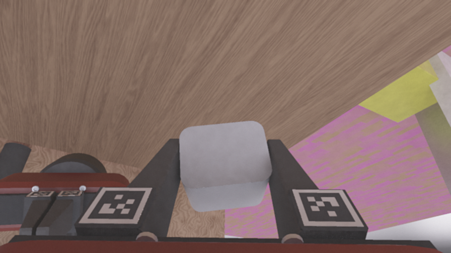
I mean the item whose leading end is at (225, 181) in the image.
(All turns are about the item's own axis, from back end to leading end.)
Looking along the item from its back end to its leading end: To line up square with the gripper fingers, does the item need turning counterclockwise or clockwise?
clockwise

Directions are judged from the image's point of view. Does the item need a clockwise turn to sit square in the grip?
yes

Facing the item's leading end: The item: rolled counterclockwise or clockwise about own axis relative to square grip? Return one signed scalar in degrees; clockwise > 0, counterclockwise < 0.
7
